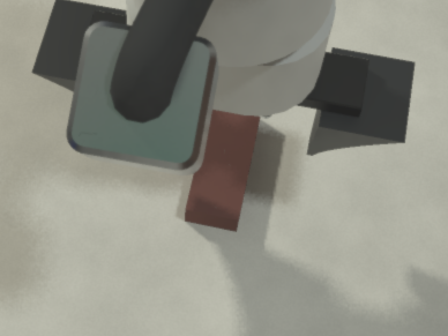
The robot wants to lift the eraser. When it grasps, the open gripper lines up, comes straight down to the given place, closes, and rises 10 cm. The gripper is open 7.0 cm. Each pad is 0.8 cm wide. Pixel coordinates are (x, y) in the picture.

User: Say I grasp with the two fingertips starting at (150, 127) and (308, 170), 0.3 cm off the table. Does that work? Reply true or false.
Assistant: true
